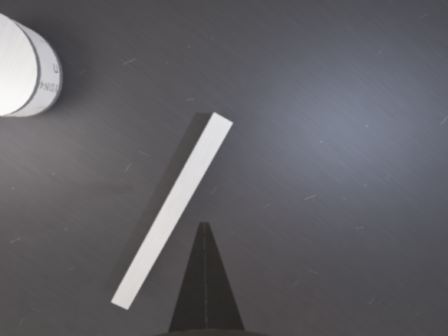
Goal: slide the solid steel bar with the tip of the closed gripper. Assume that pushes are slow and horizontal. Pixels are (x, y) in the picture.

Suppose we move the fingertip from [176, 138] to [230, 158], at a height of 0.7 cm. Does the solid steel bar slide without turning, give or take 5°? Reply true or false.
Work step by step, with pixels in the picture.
In the picture, it goes mostly right.
The center of mass is at [169, 214].
The push's line passes above the center of mass.
Pushing right, above the center of mass, turns it clockwise.
Answer: false
